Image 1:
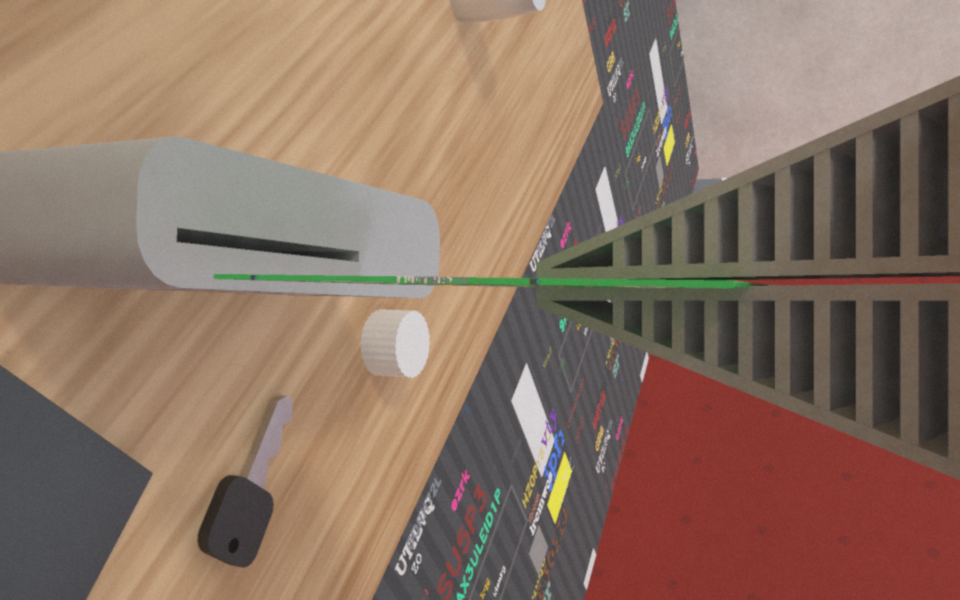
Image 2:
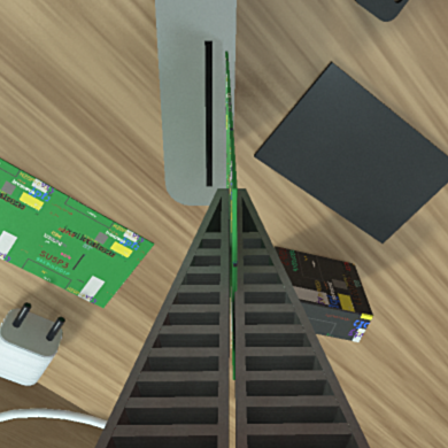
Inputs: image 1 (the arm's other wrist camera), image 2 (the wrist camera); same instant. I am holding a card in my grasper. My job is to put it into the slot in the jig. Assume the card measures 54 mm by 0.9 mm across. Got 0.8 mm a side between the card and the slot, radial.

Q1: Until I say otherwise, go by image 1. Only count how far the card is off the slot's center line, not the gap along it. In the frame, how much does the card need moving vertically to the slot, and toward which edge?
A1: 6.5 mm, toward the top edge

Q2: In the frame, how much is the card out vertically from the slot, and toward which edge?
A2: 6.5 mm, toward the bottom edge

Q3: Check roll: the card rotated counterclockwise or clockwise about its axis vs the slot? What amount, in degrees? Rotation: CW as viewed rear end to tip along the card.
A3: 1° counterclockwise

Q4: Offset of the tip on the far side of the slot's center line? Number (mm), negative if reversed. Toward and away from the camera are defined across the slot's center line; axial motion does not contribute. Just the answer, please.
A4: -0.4

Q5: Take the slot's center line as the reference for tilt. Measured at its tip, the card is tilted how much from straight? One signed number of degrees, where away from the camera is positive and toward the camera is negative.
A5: +2°

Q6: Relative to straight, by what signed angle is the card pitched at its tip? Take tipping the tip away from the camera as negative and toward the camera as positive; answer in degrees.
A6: -2°
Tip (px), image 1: [315, 279]
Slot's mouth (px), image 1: [281, 247]
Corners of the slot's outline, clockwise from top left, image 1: [176, 227], [359, 251], [358, 262], [176, 242]
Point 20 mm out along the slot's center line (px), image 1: [364, 246]
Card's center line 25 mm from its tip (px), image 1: [422, 281]
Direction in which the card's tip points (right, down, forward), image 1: [-0.88, -0.02, 0.47]
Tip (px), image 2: [227, 128]
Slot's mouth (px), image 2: [208, 119]
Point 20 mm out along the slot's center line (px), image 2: [208, 141]
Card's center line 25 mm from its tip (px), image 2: [228, 162]
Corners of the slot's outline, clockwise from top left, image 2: [204, 40], [212, 41], [212, 186], [206, 186]
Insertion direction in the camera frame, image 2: [-0.04, -0.53, 0.85]
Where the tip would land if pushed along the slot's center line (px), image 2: [226, 119]
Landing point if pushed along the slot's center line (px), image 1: [280, 279]
